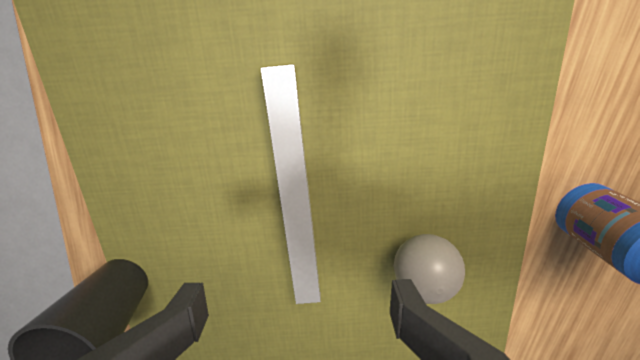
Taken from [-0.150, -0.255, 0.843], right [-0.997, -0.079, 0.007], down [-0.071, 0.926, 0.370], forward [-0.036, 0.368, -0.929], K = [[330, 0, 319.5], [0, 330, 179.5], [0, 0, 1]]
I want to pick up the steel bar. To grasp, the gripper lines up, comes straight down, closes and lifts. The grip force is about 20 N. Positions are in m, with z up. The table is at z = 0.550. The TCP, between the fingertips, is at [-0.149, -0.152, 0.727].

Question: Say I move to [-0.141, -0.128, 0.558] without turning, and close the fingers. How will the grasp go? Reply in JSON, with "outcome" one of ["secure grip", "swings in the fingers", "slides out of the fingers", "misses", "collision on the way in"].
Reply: {"outcome": "secure grip"}

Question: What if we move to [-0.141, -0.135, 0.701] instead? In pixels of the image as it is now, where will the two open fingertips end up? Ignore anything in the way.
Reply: [207, 290] and [360, 288]

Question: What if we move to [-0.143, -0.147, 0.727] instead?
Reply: [193, 308] and [374, 305]

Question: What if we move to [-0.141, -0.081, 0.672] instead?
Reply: [225, 324] and [345, 322]

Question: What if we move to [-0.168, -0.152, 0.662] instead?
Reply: [268, 227] and [398, 225]
